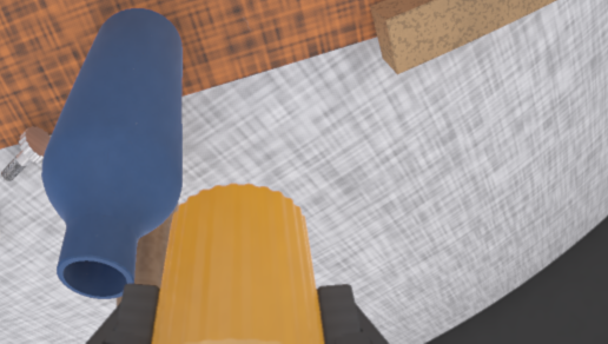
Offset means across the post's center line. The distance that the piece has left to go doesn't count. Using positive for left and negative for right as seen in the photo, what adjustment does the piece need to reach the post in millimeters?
+27 mm
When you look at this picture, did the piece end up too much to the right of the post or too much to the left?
right
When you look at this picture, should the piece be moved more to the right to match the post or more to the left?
left
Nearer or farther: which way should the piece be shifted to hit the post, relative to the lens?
Farther
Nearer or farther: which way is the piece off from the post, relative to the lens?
Nearer
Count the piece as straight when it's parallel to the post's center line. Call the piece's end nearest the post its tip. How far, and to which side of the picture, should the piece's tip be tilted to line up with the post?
7° to the left
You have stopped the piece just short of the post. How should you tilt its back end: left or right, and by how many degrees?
Right, 7°
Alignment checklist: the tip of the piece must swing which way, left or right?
left
